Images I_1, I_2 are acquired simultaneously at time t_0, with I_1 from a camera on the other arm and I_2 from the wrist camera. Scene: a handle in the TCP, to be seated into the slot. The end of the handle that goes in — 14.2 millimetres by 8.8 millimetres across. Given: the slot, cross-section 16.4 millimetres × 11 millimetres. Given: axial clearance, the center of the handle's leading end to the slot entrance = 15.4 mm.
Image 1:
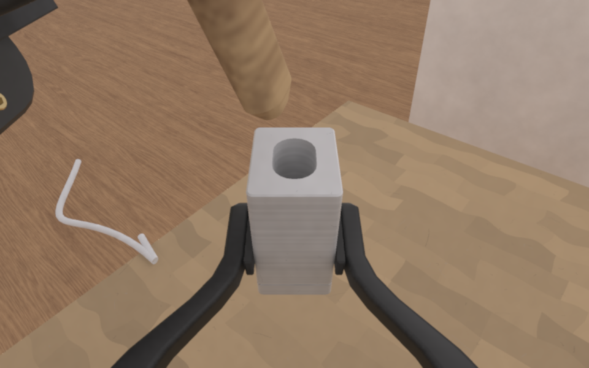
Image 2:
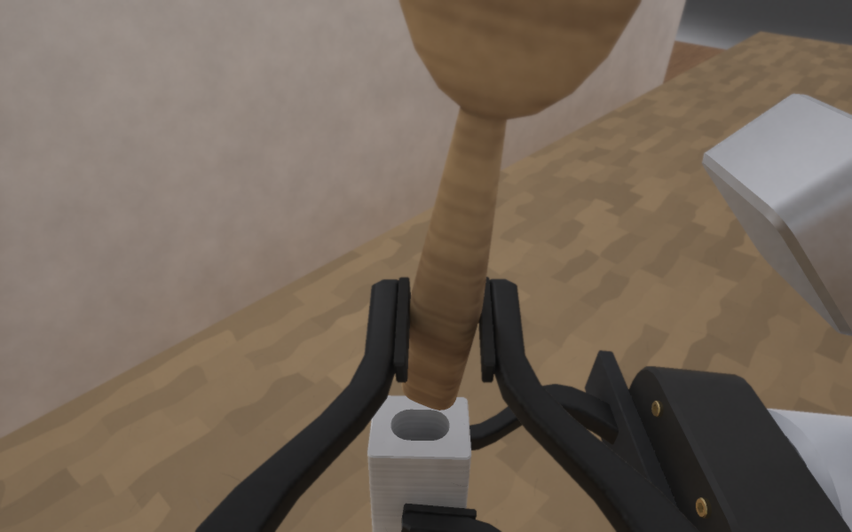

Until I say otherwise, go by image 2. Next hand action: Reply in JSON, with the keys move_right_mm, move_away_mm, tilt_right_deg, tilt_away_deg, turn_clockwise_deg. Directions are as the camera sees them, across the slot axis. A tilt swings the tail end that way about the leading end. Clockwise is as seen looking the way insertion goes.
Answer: {"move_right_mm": -1.9, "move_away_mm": 4.4, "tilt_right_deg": -4, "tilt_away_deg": 18, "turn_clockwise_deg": -19}

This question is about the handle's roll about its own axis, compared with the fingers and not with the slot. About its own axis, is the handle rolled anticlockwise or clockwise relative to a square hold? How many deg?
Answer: Clockwise, 20 degrees
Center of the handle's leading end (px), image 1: [274, 107]
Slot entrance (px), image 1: [294, 157]
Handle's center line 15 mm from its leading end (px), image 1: [246, 45]
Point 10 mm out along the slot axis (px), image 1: [294, 123]
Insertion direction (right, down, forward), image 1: [0.00, 0.74, 0.68]
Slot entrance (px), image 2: [420, 424]
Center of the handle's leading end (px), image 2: [427, 396]
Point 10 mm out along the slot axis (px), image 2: [420, 399]
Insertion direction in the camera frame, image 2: [-0.02, 0.85, 0.53]
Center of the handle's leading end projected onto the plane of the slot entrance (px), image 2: [426, 437]
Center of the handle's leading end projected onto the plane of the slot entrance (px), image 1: [276, 162]

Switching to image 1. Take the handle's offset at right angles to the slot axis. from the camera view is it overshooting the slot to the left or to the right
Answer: to the left
